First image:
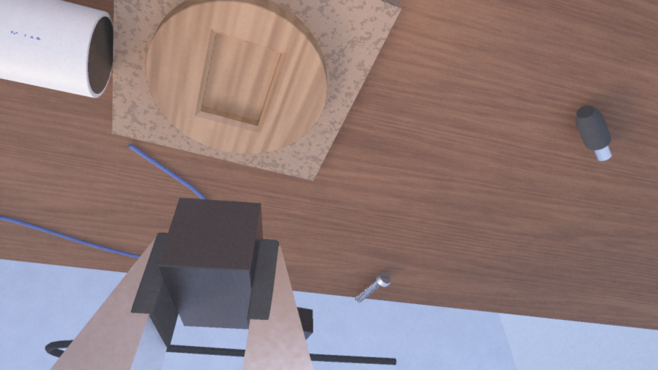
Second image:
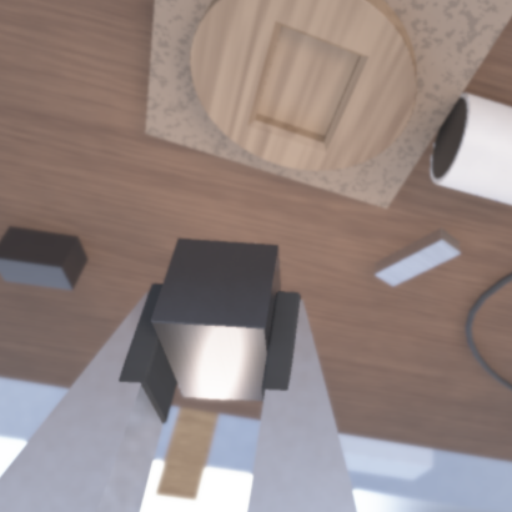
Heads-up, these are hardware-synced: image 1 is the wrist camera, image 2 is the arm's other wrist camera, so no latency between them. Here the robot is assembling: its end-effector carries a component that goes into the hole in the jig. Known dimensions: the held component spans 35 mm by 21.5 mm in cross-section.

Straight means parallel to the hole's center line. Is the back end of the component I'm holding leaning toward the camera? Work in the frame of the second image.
Yes.
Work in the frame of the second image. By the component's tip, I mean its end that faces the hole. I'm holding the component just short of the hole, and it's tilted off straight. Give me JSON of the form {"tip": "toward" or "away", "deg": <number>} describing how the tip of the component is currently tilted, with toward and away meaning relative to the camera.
{"tip": "away", "deg": 2}
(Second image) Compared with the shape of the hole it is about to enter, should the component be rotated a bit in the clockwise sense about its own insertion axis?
Yes
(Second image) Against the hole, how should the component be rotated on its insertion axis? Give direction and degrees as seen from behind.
Clockwise 16°
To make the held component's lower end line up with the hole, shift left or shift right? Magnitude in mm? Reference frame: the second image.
Right, 5.0 mm
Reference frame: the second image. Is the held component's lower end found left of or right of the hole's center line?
Left
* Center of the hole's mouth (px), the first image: (238, 86)
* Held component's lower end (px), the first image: (226, 236)
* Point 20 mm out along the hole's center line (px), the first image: (232, 116)
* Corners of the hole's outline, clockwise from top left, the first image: (215, 35), (281, 56), (257, 128), (199, 113)
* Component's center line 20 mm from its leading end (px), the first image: (213, 299)
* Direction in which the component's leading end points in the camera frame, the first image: [0.02, -0.75, 0.66]
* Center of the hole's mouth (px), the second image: (303, 93)
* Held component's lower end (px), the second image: (236, 286)
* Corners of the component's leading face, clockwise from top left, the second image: (178, 237), (278, 243), (283, 326), (202, 321)
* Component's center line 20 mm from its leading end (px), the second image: (220, 363)
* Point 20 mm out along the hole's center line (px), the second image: (294, 132)
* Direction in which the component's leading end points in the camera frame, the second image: [0.02, -0.75, 0.66]
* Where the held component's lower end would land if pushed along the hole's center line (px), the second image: (288, 92)
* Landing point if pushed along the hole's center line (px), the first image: (250, 86)
